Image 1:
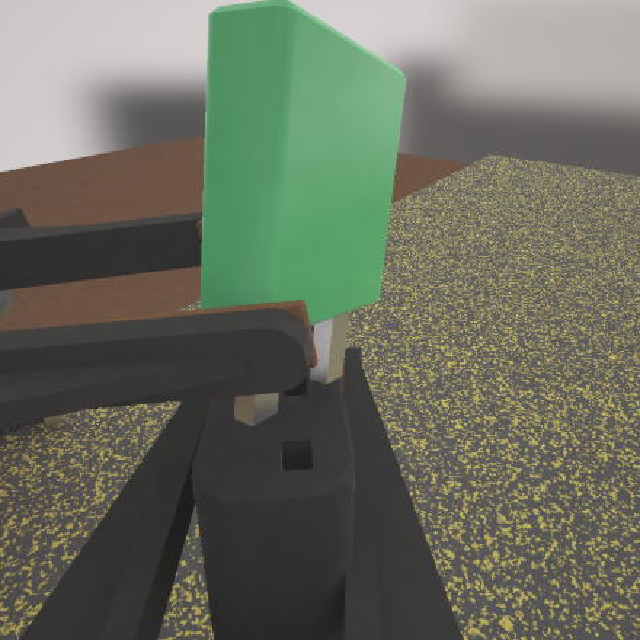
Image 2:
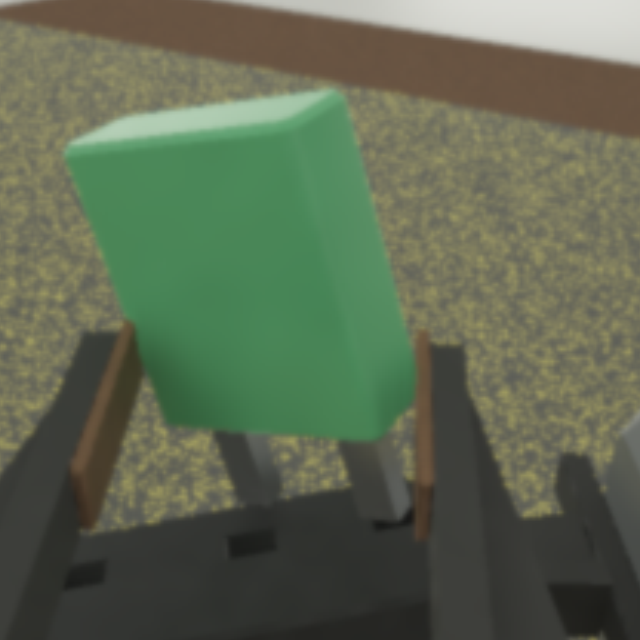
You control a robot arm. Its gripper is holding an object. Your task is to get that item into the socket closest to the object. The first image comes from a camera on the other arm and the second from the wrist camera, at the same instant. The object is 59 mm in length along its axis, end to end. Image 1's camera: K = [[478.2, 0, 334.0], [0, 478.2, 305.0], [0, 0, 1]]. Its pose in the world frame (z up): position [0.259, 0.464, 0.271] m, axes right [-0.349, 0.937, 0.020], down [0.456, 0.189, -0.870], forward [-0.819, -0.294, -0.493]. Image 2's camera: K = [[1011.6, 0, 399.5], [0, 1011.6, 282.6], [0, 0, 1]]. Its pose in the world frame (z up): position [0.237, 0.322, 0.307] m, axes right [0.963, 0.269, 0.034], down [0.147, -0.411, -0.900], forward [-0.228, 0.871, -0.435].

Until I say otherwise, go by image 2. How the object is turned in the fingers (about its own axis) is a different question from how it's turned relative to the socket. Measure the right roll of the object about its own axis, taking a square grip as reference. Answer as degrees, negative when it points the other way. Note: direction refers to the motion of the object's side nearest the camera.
-28

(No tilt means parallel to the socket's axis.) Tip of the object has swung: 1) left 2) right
2

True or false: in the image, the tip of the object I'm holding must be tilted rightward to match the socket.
False

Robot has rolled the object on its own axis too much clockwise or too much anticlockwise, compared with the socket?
clockwise

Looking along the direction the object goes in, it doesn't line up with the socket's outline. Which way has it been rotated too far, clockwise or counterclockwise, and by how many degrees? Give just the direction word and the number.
clockwise 36

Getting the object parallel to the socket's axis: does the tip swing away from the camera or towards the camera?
away
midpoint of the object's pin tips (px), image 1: [294, 396]
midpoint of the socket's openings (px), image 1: [296, 416]
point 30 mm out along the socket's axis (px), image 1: [291, 263]
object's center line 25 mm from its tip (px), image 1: [305, 263]
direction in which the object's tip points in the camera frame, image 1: [-0.10, 0.96, 0.25]
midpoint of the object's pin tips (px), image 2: [321, 506]
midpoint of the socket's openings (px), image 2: [324, 529]
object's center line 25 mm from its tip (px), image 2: [273, 357]
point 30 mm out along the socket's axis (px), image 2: [294, 357]
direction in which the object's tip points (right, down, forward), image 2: [0.23, 0.90, 0.37]
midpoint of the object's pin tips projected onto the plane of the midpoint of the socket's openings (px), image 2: [325, 529]
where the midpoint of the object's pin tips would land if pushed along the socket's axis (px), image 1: [295, 416]

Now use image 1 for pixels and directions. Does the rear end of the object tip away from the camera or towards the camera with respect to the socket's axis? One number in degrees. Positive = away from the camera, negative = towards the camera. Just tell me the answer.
7

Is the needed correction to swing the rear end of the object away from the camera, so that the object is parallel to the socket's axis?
no

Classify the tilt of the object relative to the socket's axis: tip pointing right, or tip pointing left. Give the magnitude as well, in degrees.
6 deg left

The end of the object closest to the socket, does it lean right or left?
It leans left.
